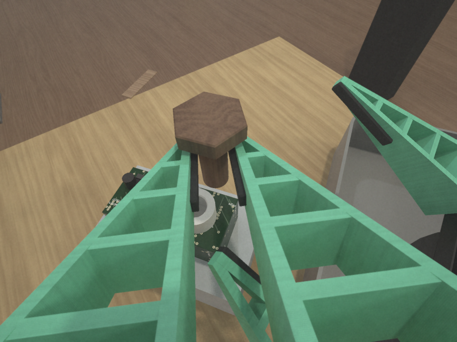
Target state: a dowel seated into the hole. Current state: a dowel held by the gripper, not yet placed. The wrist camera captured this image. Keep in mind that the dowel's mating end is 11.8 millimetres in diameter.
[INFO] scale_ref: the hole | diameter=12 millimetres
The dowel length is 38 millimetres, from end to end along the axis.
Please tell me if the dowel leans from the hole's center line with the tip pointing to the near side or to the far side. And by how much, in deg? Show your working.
If it were straight, the dowel would be seen about 33° from end-on
It's seen about 33° from end-on
Its upper end leans 33 - 33 = 0°
Final answer: 0 degrees
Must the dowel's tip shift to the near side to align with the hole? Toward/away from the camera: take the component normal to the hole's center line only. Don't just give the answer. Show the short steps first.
Tip at (215, 177), hole at (194, 205)
Gap along the axis ≈ 15.4 mm
Pushed straight in, it lands at (217, 193)
Its miss has a component of 7.3 px to the far side
Scale that way ≈ 1.75 px/mm
Offset = 7.3 / 1.75 = 4.2 mm
Final answer: yes
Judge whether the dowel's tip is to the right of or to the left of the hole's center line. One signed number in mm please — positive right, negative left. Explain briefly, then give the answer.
Tip at (215, 177), hole at (194, 205)
Gap along the axis ≈ 15.4 mm
Pushed straight in, it lands at (217, 193)
Its miss has a component of 24.8 px right
Scale that way ≈ 2.0 px/mm
Offset = 24.8 / 2.0 = 12.4 mm
Final answer: +12.4
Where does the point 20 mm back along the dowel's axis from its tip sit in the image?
(212, 149)
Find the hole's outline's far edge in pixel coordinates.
(193, 195)
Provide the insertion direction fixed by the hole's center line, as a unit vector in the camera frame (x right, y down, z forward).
[0.03, 0.57, 0.82]
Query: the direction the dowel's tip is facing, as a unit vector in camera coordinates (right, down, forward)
[0.03, 0.57, 0.82]
